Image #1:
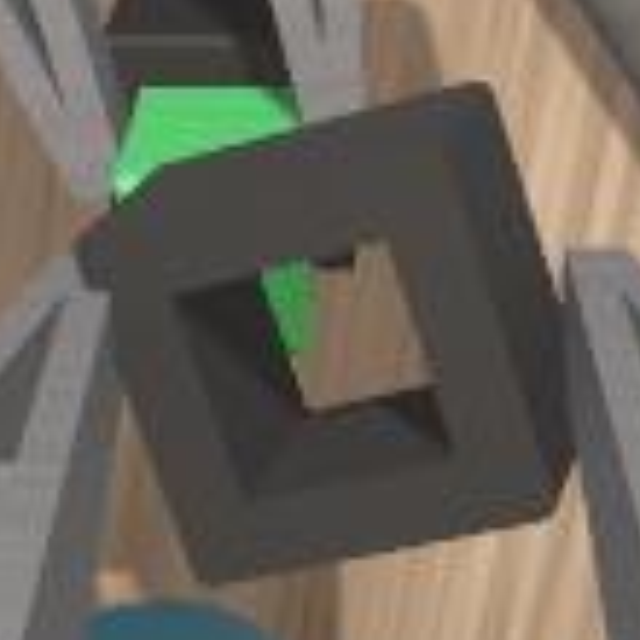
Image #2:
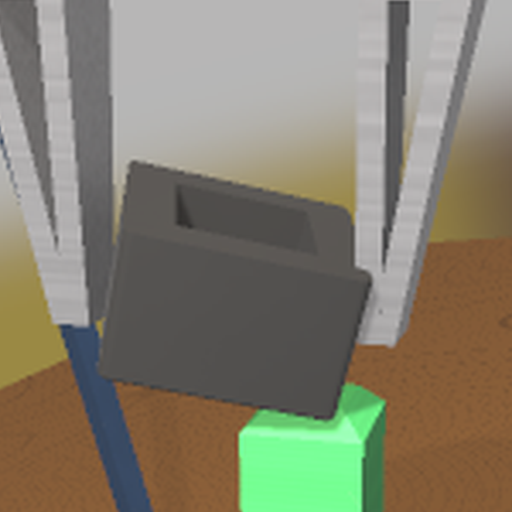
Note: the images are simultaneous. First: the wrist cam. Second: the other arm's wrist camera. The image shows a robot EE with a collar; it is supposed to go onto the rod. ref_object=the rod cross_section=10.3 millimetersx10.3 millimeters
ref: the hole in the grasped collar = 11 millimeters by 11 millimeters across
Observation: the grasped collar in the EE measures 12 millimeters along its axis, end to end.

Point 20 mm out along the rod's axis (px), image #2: (313, 146)
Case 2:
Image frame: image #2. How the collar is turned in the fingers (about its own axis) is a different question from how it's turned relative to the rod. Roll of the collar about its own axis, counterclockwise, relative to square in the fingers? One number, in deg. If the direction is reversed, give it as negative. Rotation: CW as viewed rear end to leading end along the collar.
18
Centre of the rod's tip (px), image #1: (212, 282)
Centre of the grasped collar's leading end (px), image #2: (214, 354)
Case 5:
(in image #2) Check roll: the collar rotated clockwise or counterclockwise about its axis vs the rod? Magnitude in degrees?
Counterclockwise, 18 deg
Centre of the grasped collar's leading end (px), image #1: (372, 293)
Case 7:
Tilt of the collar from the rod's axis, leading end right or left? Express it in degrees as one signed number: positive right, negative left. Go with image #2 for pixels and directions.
-14
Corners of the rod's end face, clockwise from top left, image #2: (287, 380), (358, 385), (343, 410), (268, 404)
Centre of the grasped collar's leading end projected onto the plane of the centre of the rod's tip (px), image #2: (216, 389)
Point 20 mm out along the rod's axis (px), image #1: (190, 436)
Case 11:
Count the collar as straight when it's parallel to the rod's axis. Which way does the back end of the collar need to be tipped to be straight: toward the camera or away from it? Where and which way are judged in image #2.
The back end needs to be tipped away from the camera.
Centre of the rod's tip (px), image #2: (314, 394)
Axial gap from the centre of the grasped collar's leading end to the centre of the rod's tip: 3.1 mm
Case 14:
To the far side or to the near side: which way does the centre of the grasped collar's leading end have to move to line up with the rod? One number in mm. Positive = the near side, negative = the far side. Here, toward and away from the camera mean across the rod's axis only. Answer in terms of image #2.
1.8
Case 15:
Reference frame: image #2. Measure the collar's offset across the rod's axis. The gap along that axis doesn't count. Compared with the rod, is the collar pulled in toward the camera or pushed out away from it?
Pushed out
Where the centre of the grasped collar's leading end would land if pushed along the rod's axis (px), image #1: (371, 273)
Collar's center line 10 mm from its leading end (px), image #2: (240, 239)
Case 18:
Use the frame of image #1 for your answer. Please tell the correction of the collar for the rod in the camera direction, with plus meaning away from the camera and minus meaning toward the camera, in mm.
+1.0 mm
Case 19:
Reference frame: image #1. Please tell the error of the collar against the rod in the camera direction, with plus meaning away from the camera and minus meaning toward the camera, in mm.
-1.0 mm
